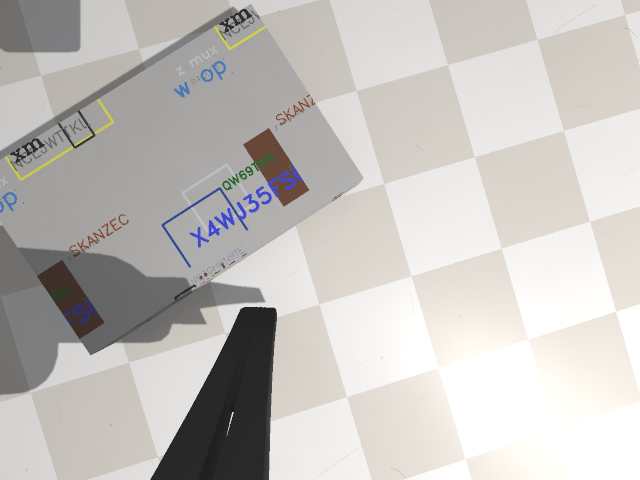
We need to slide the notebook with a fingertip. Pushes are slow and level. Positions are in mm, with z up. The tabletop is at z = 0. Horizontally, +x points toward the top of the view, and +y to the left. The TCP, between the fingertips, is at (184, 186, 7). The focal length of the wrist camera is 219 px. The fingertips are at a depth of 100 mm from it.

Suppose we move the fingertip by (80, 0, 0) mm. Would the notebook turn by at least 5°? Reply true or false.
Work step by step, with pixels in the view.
The push goes from (259, 310) to (260, 136).
In the view, it goes mostly up.
The center of mass is at (180, 181).
The push's line passes right of the center of mass.
Pushing up, right of the center of mass, turns it counterclockwise.
Answer: true
